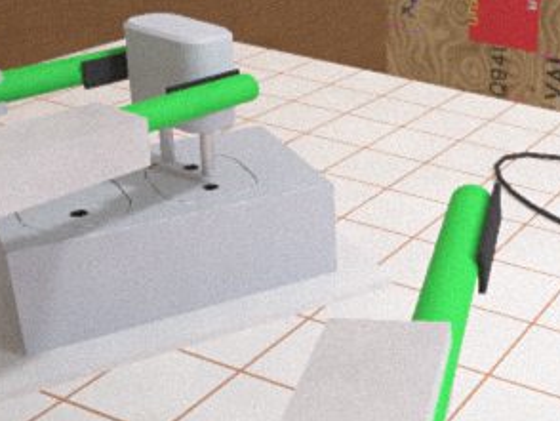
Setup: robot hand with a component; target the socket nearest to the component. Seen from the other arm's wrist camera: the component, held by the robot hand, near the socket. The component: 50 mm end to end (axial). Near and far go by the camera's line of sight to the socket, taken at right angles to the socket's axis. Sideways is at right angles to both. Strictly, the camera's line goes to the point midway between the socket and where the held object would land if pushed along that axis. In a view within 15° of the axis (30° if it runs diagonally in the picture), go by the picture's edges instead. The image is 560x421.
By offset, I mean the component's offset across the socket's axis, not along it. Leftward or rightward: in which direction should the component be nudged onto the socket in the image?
Rightward
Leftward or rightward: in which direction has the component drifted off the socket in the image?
Leftward
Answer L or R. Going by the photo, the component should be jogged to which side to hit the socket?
R
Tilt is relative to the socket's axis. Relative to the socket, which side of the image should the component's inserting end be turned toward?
Right
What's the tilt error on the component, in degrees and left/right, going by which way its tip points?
2° left
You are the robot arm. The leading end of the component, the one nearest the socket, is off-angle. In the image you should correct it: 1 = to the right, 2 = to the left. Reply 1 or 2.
1
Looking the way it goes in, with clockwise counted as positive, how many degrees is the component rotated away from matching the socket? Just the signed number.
-24
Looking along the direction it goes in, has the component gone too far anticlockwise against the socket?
Yes
